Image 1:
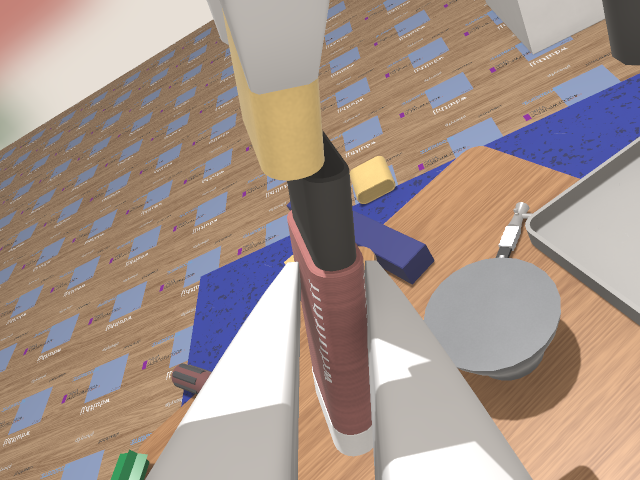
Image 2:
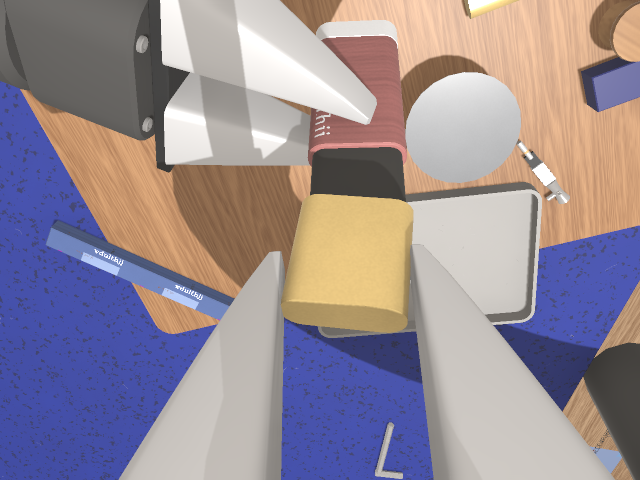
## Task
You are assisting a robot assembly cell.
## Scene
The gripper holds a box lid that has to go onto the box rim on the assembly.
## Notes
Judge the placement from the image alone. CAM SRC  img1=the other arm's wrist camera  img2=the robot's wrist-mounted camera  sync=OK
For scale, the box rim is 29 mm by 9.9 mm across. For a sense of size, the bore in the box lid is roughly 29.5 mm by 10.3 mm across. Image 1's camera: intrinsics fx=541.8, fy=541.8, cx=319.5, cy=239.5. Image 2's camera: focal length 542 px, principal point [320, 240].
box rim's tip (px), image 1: [311, 150]
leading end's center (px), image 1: [281, 137]
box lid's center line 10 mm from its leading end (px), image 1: [275, 94]
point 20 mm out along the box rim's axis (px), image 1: [300, 58]
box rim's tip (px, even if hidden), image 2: [357, 212]
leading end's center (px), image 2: [357, 210]
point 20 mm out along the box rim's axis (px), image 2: [357, 268]
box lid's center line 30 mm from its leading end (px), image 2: [344, 301]
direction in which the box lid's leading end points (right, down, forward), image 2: [0.14, -0.79, 0.59]
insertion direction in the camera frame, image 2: [0.04, -0.79, 0.61]
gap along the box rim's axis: 4.4 mm
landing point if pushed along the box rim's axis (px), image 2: [357, 198]
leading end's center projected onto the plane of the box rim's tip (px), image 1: [284, 156]
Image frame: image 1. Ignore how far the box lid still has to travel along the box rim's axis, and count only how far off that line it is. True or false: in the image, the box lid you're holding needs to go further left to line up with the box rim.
False
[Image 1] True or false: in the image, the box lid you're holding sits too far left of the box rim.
True
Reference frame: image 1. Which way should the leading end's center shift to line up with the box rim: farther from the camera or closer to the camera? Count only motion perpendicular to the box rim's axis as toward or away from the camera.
farther
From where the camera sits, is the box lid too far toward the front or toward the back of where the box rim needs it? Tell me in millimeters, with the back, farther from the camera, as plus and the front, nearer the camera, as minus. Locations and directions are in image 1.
-1.2 mm
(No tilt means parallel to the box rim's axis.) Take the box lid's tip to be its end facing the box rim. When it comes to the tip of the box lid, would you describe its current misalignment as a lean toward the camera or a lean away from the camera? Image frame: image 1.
Away
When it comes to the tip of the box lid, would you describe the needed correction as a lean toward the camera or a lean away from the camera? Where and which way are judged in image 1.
Toward
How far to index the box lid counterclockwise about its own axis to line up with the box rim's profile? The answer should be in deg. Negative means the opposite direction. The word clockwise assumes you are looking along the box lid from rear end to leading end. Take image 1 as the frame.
0
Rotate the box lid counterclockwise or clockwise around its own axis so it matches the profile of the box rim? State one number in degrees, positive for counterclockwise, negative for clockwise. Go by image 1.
0
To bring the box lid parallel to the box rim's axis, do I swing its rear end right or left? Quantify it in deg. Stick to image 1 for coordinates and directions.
left, 1 degree
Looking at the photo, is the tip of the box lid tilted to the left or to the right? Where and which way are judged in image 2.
To the right.
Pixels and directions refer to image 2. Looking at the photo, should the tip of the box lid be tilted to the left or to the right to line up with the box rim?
To the left.
